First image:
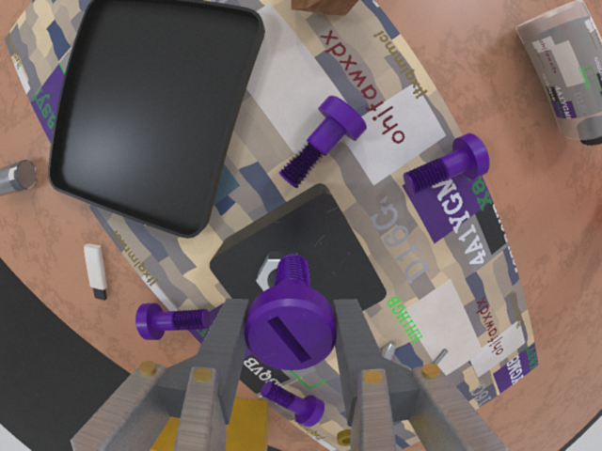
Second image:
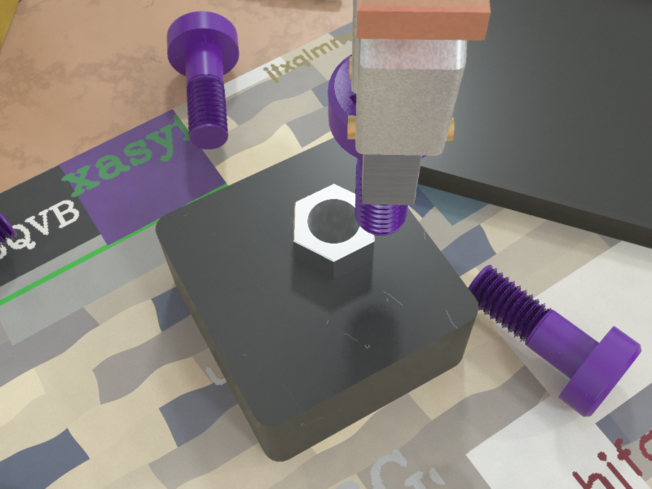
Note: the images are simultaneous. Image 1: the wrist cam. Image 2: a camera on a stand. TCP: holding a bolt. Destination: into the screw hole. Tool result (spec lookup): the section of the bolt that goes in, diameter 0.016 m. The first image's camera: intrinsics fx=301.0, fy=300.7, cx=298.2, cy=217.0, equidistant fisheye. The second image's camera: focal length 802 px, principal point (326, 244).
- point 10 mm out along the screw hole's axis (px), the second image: (333, 203)
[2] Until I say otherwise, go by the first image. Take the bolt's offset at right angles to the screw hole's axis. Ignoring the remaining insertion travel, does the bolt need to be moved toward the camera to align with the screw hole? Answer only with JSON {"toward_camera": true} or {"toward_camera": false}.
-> {"toward_camera": false}
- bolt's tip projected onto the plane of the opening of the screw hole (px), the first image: (293, 257)
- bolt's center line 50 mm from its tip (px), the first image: (290, 328)
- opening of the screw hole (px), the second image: (333, 220)
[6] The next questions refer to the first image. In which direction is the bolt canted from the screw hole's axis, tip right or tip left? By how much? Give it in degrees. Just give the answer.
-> 0°
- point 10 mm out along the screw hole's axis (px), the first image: (281, 289)
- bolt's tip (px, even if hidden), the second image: (380, 214)
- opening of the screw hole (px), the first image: (282, 281)
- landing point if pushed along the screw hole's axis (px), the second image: (378, 238)
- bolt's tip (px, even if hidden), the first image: (293, 268)
